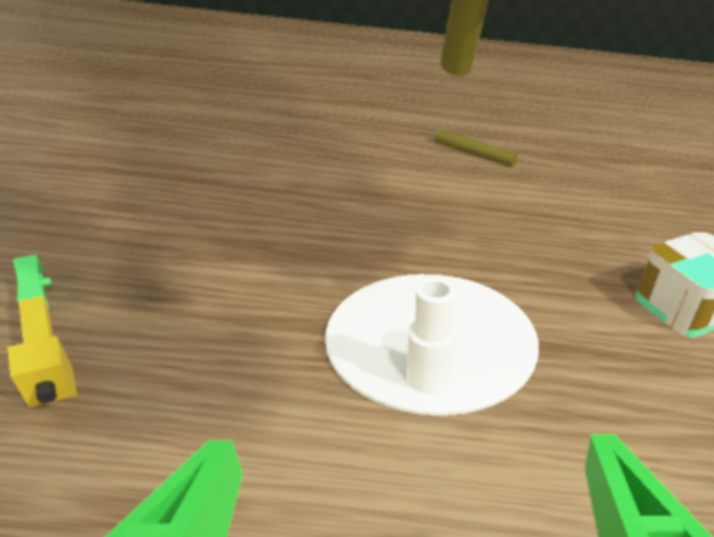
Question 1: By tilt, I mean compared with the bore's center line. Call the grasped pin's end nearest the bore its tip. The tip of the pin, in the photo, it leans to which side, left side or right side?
left
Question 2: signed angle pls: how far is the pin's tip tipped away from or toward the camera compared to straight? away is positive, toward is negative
+18°
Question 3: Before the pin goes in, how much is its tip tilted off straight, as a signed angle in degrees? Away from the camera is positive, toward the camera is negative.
+18°
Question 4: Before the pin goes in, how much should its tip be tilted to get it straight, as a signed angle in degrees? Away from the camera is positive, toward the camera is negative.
-18°
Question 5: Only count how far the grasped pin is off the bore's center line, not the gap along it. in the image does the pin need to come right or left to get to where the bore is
left
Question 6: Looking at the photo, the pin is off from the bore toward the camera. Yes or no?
Yes
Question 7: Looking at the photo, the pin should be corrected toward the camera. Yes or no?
No
